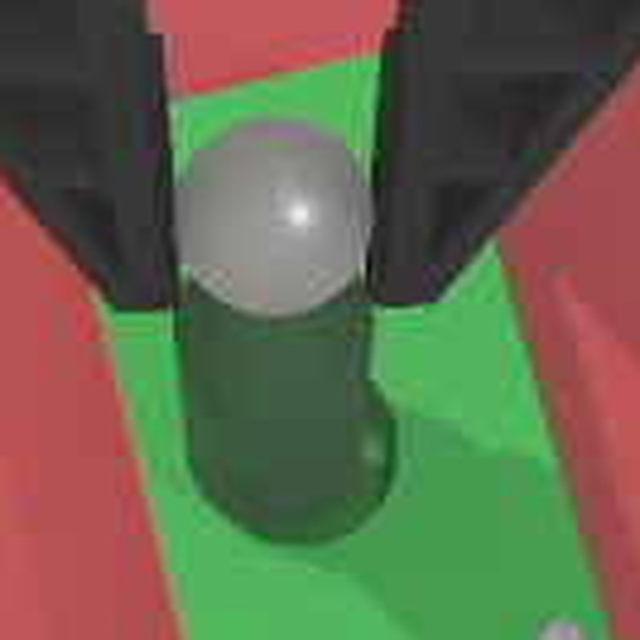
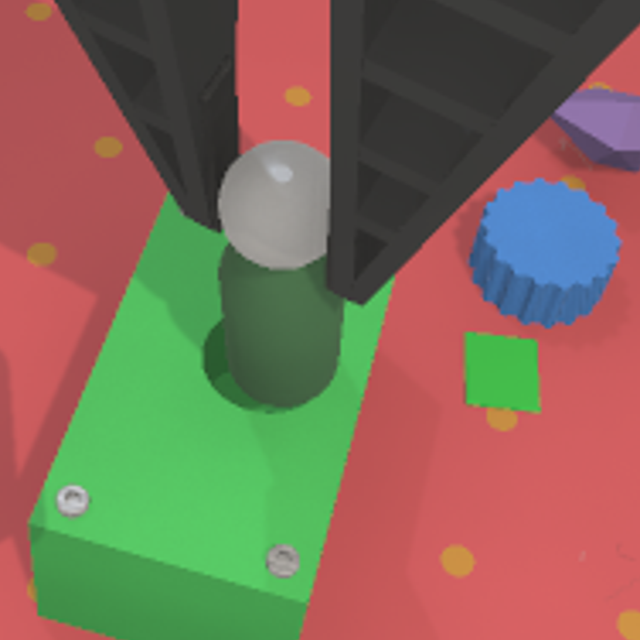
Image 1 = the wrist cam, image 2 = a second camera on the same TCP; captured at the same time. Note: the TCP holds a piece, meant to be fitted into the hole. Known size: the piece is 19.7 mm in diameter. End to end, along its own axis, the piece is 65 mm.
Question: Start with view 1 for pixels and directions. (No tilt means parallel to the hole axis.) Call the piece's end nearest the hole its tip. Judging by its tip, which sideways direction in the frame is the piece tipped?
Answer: Right

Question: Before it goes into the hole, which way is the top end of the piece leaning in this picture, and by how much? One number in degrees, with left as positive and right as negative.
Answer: 1.9°

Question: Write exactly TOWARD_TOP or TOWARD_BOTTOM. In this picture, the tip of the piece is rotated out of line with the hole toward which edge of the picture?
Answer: TOWARD_BOTTOM

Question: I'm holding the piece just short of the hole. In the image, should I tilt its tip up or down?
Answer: Up

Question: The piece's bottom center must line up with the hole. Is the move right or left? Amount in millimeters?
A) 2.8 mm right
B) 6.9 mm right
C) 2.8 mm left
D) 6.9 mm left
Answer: A

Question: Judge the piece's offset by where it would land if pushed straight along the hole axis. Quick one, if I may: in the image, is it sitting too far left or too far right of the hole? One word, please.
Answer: left
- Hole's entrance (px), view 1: (297, 446)
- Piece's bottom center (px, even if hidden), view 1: (273, 448)
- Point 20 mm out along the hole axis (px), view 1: (306, 423)
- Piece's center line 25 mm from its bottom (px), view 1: (273, 359)
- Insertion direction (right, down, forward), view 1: [-0.03, 0.18, 0.98]
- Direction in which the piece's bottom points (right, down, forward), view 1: [0.00, 0.42, 0.91]
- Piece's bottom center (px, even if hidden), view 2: (283, 354)
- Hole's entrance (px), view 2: (266, 358)
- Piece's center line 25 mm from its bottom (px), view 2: (283, 297)
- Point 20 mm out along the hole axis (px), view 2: (276, 289)
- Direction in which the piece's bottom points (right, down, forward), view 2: [0.00, 0.42, 0.91]
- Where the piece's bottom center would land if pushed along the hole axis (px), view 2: (281, 363)
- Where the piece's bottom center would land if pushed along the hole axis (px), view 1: (273, 451)
